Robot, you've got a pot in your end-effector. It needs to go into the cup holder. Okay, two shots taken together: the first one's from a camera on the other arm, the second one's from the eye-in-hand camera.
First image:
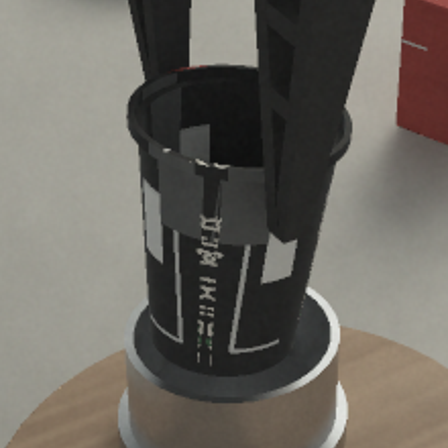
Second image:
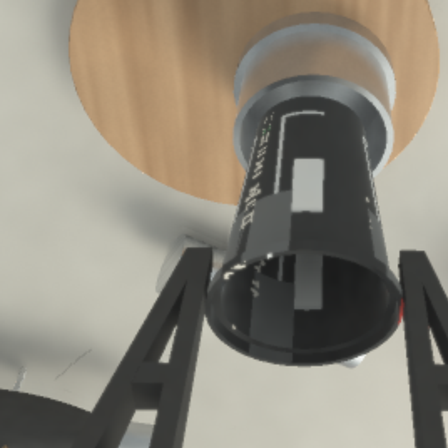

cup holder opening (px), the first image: (233, 331)
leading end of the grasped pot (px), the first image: (223, 332)
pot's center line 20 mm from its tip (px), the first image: (231, 235)
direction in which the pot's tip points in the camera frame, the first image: [-0.17, 0.84, 0.51]
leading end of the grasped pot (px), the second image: (310, 136)
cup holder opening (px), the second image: (313, 140)
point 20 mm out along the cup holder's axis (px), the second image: (311, 205)
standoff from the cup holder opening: 1.4 mm
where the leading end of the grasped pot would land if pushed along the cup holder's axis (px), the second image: (311, 132)
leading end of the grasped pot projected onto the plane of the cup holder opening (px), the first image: (223, 338)

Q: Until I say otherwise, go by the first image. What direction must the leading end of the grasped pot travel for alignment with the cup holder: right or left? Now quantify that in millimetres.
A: right, 1.7 mm

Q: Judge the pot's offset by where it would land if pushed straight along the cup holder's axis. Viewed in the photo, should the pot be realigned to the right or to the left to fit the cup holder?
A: Right

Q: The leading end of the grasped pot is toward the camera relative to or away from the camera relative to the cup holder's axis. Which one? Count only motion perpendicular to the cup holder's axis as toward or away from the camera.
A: toward

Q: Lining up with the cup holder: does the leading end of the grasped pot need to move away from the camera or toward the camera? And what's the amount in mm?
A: away, 1.7 mm

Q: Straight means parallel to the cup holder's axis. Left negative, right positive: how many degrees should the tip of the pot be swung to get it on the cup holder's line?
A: 4.4°

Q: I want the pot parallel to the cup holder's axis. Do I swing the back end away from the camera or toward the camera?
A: toward

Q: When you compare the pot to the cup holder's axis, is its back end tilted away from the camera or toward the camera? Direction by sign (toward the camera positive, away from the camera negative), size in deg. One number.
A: -2.4
